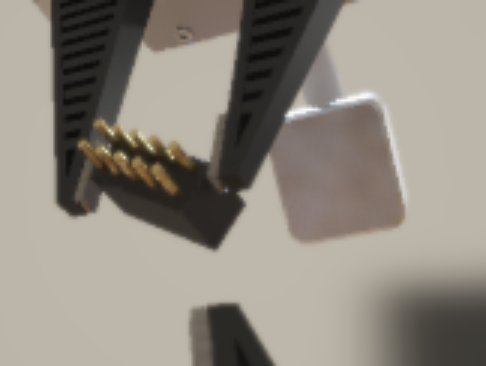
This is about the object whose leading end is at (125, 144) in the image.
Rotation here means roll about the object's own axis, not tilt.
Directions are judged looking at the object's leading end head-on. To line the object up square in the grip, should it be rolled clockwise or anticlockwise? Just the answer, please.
anticlockwise

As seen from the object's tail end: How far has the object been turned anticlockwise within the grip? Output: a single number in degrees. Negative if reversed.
27

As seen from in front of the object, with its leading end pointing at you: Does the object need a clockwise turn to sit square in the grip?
no

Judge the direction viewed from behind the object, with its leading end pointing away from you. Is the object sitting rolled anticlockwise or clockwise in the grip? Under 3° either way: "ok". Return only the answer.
anticlockwise
